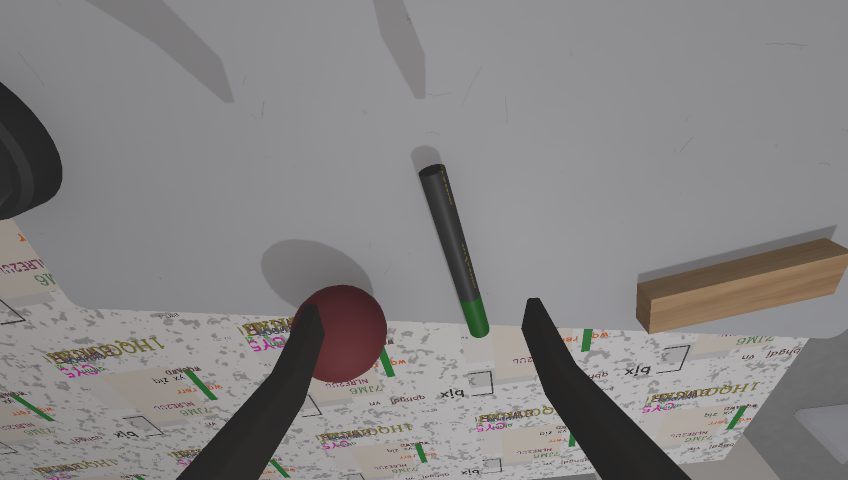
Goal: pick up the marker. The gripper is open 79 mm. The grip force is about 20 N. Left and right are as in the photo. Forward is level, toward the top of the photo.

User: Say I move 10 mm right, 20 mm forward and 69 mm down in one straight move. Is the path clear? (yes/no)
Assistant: yes
